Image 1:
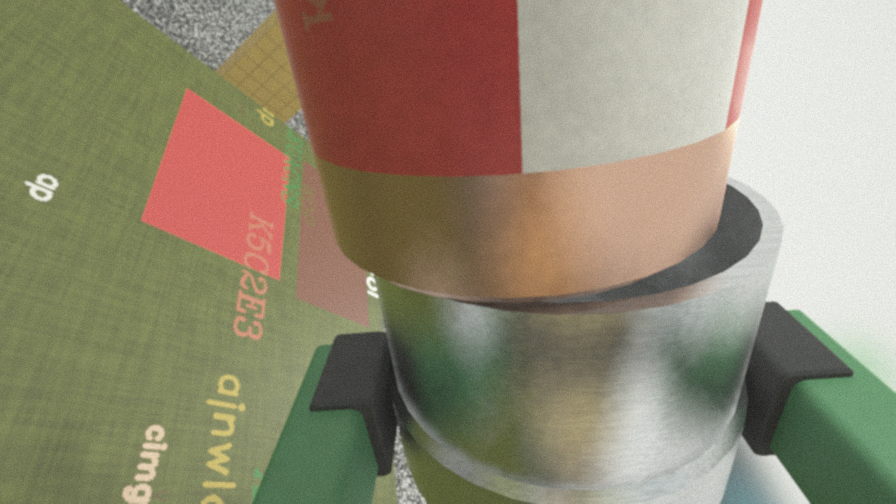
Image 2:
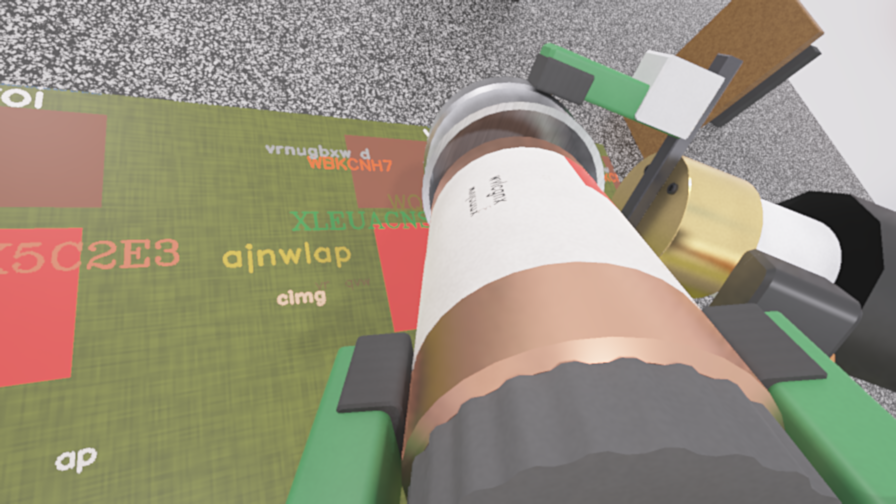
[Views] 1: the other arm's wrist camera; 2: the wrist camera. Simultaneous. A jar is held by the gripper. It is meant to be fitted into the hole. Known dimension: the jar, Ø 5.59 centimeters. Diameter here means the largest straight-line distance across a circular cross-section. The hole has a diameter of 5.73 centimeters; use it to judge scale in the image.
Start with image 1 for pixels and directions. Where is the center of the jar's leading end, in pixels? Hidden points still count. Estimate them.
[513, 209]
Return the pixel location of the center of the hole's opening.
[551, 202]
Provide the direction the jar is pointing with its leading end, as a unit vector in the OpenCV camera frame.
[0.11, 0.88, 0.46]
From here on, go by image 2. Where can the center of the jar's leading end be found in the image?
[511, 215]
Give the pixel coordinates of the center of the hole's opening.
[512, 195]
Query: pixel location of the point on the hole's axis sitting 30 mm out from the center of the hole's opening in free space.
[524, 235]
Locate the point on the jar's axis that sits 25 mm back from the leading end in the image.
[521, 250]
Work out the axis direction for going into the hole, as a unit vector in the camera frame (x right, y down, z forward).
[0.01, -0.48, 0.87]
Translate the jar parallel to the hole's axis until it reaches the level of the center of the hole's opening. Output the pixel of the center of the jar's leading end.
[511, 214]
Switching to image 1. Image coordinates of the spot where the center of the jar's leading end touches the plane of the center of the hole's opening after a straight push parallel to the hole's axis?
[513, 212]
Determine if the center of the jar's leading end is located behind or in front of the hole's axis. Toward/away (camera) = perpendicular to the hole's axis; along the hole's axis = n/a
In front
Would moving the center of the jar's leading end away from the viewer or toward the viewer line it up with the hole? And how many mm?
Away, 3.6 mm
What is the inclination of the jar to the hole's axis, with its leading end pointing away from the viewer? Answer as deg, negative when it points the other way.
0
